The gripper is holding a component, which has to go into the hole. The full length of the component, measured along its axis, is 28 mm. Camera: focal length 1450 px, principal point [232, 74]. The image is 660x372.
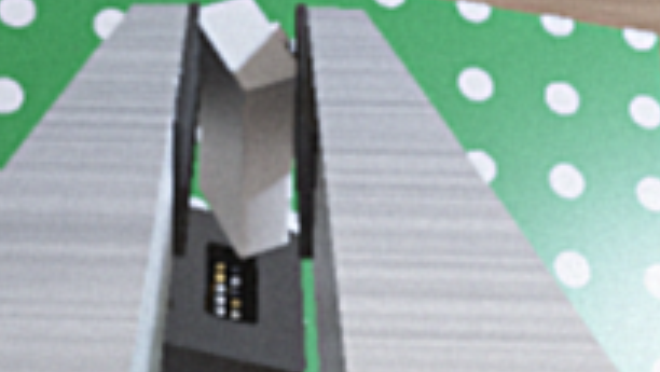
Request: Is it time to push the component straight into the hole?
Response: No. Swing the component's back end 15 deg right and 11 deg away from the camera, pivoting on its tip. Twist it 25 deg clockwise, as seen from its back end. Move the component 2.1 mm right. Then guide it straight in.
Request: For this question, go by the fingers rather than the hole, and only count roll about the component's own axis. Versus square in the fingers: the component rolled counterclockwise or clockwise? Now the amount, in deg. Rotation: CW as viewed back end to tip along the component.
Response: counterclockwise, 25 deg
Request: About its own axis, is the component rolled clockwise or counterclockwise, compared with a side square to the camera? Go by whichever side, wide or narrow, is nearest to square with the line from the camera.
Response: counterclockwise
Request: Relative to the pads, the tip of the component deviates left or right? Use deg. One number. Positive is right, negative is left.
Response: 0
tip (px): [242, 214]
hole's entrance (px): [231, 282]
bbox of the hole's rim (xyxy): [204, 239, 258, 326]
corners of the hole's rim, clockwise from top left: [206, 239], [257, 252], [258, 326], [204, 314]
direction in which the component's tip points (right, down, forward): [-0.01, 0.75, 0.67]
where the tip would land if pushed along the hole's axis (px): [217, 273]
